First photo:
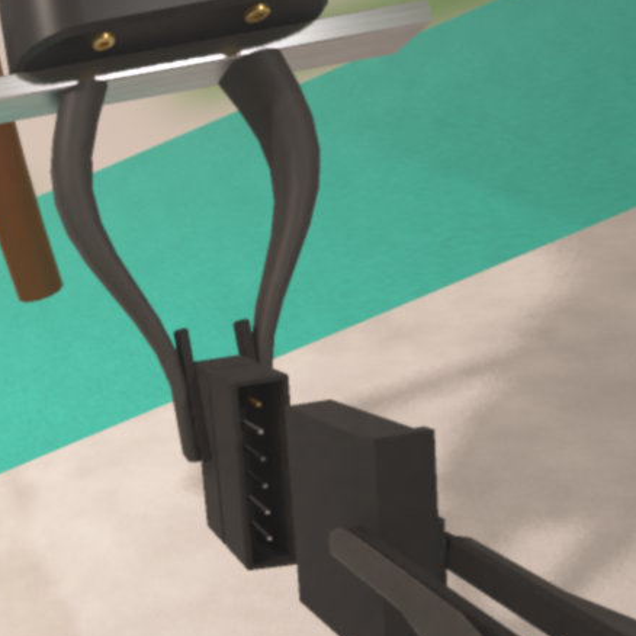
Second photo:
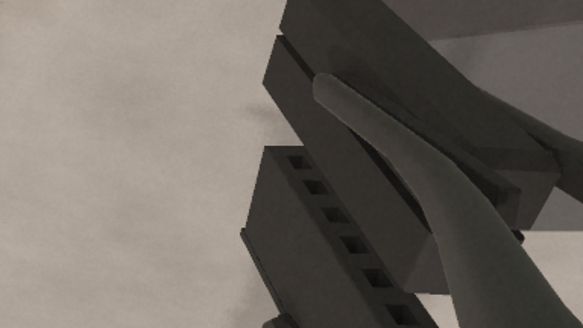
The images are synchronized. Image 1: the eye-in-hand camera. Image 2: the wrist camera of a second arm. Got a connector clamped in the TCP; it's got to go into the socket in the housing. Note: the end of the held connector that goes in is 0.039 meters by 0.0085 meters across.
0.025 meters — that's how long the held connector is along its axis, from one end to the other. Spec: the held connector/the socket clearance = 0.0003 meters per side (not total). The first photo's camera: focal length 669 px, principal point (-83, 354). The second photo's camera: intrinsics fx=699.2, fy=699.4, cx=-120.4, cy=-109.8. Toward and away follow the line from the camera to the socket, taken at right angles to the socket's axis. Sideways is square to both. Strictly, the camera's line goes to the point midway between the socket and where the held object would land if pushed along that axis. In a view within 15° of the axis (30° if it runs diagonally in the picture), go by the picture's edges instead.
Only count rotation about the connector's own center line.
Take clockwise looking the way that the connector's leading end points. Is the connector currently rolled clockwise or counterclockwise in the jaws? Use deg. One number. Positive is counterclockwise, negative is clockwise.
11
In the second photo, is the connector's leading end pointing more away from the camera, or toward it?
toward
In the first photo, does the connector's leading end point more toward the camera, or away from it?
away
